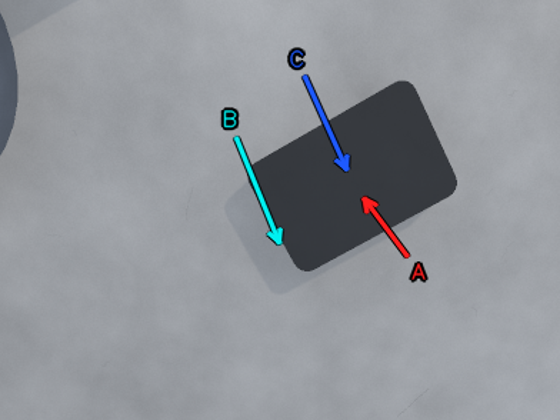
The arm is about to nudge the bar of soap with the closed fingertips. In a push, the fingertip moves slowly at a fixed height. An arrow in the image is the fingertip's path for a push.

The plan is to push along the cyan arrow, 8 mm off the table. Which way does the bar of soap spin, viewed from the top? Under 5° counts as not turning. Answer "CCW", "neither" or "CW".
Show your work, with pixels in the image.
The push goes from (236, 138) to (279, 242).
In the image, it goes mostly down.
The center of mass is at (352, 181).
The push's line passes left of the center of mass.
Pushing down, left of the center of mass, turns it counterclockwise.
Answer: CCW
